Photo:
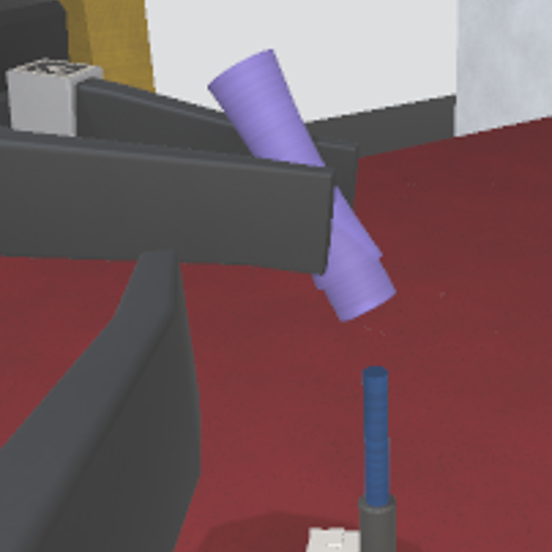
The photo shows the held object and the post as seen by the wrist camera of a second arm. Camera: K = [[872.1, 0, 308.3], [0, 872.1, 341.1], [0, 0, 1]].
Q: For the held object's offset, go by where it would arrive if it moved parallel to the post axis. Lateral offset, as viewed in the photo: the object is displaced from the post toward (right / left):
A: Left

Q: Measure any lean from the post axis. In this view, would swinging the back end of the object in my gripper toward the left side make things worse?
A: Yes

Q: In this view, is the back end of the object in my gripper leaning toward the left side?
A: Yes

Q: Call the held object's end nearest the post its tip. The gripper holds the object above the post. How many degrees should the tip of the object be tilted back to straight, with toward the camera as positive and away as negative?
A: -15°

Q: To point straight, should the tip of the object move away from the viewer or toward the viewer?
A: away

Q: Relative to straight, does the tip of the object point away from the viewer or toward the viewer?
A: toward
